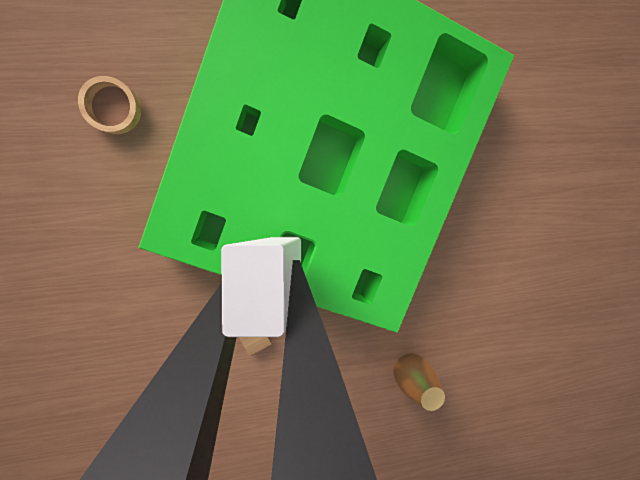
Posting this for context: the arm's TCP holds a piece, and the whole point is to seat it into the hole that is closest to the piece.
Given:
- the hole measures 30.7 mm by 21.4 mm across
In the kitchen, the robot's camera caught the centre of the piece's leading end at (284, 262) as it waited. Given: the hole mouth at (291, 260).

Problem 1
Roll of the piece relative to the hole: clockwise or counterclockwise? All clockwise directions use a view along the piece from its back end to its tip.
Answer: counterclockwise
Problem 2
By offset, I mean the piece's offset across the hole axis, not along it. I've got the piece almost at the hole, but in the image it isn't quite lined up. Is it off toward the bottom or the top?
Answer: top
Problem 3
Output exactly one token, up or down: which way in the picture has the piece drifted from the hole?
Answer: up
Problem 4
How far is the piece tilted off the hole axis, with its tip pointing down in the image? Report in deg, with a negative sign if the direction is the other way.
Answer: 7
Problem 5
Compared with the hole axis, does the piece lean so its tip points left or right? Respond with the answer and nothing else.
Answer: right
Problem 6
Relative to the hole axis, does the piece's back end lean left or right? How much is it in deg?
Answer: 9° left
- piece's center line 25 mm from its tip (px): (278, 267)
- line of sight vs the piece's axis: 9°
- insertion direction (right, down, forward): [-0.15, -0.14, 0.98]
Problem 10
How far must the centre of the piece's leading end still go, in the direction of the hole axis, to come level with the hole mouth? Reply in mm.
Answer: Hard to tell from nearly end-on: probably 2 to 23 mm. A side view would settle it.
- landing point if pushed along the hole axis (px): (283, 256)
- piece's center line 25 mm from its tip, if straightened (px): (286, 273)
